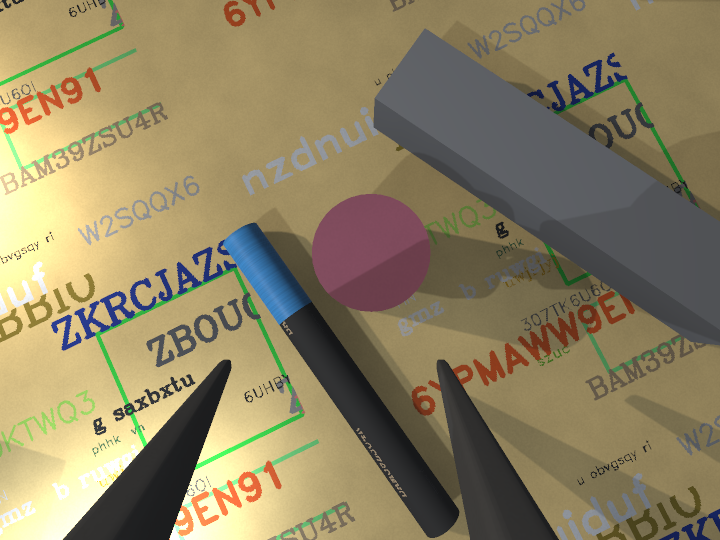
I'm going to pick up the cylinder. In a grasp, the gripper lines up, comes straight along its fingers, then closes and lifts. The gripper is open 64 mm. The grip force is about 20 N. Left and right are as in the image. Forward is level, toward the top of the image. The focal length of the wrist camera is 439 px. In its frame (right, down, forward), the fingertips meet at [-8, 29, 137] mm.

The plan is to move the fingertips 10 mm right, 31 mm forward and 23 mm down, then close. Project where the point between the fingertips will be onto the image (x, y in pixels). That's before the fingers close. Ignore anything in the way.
[364, 271]

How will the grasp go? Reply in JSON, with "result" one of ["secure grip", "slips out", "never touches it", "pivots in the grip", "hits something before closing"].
{"result": "secure grip"}

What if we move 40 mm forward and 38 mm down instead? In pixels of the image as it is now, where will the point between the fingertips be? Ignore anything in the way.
[340, 250]

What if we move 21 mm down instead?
[337, 356]

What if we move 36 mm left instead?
[218, 363]

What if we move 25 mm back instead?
[333, 448]

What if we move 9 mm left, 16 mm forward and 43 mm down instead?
[318, 310]

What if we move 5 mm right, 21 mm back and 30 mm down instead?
[352, 409]
